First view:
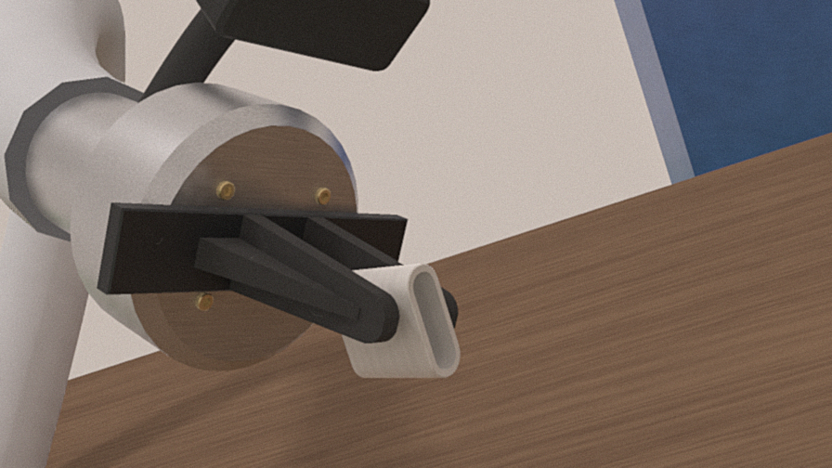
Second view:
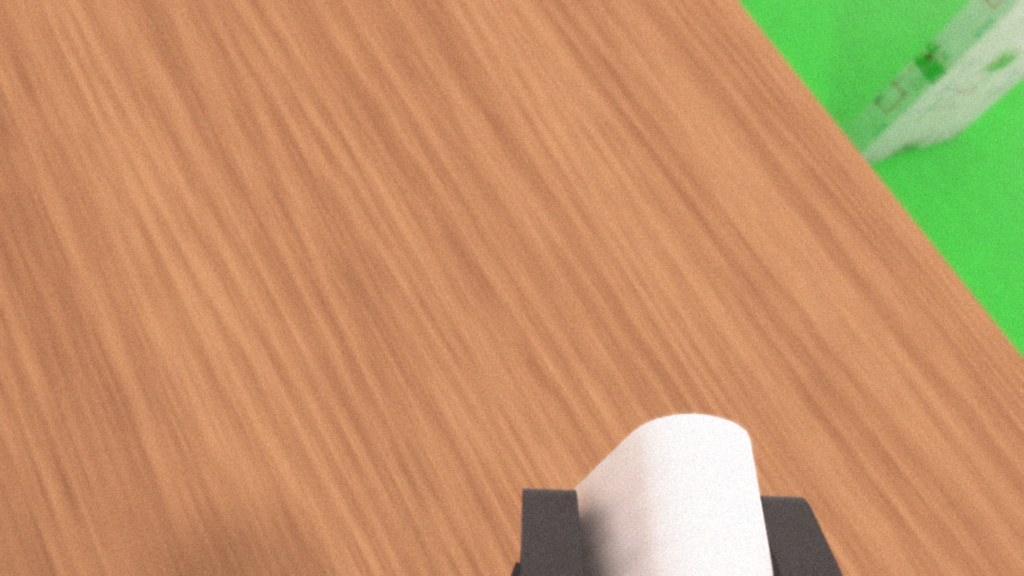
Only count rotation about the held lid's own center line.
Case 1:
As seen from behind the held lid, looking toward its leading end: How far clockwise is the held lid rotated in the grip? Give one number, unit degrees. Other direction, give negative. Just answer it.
21
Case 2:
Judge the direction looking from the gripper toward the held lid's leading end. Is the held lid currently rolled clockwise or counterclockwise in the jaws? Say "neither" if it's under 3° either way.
Clockwise
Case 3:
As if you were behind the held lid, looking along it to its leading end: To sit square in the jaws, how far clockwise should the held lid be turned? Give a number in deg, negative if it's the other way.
-21
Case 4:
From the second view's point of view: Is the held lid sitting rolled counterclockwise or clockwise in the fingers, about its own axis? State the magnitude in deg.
21° clockwise
